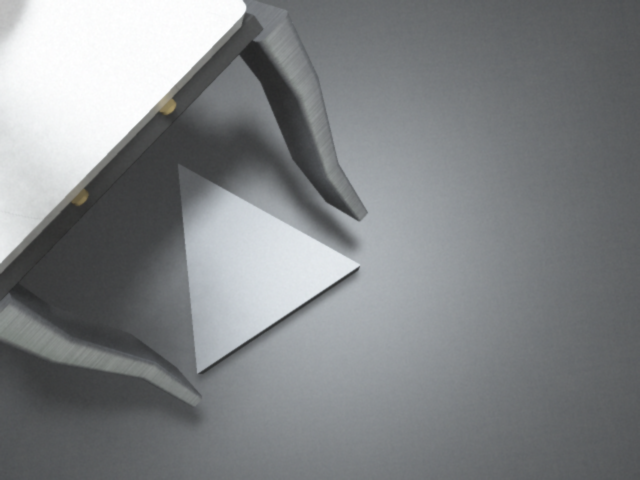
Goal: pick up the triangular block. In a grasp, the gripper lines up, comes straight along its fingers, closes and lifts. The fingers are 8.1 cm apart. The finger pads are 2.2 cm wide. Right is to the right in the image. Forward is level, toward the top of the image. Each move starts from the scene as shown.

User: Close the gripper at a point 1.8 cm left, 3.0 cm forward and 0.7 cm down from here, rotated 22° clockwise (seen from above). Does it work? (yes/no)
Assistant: no

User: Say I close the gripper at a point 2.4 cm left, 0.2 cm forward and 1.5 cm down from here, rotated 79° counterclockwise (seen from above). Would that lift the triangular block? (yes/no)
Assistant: no
